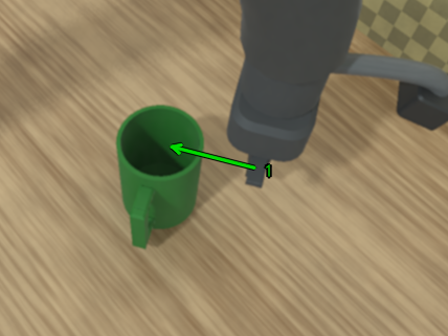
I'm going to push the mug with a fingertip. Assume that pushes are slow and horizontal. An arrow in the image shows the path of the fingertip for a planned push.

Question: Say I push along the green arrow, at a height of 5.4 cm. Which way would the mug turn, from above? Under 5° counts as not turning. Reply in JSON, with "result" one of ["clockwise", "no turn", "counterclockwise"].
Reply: {"result": "counterclockwise"}

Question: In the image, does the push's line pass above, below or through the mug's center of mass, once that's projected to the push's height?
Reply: Above it

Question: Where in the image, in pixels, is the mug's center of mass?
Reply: (157, 179)
